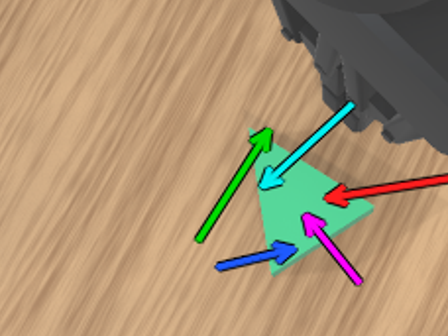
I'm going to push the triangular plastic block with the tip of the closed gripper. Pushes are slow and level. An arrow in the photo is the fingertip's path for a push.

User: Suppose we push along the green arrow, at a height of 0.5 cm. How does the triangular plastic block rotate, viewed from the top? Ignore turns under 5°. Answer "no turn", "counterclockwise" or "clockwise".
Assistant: clockwise
